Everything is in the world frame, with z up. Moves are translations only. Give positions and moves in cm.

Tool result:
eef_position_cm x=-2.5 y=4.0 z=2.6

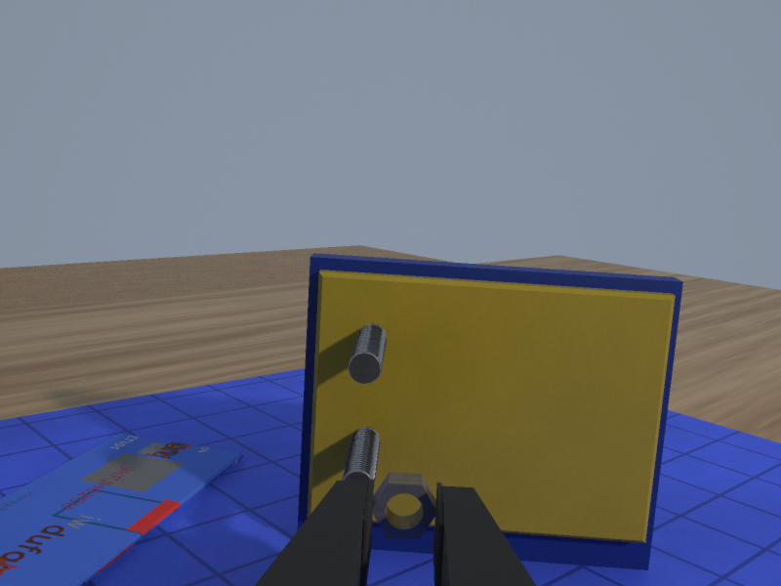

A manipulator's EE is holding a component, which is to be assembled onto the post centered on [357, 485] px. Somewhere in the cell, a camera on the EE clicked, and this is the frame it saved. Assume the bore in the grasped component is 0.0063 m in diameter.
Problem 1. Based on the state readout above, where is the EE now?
x=-2.5 y=4.0 z=2.6
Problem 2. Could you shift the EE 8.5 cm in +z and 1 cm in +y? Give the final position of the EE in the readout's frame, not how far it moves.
x=-2.5 y=5.0 z=11.1
